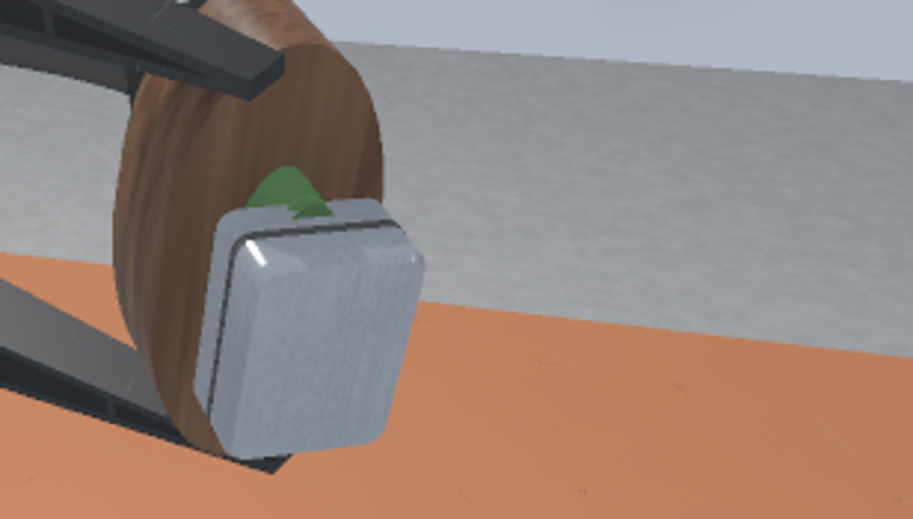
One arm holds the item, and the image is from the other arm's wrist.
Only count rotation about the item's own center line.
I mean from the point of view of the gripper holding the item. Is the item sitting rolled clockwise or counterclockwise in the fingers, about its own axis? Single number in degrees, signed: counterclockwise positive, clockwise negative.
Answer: 12.0
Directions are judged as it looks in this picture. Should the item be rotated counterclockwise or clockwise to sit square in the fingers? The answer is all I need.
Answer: Counterclockwise
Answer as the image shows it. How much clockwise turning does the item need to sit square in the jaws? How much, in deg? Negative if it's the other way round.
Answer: -12.0
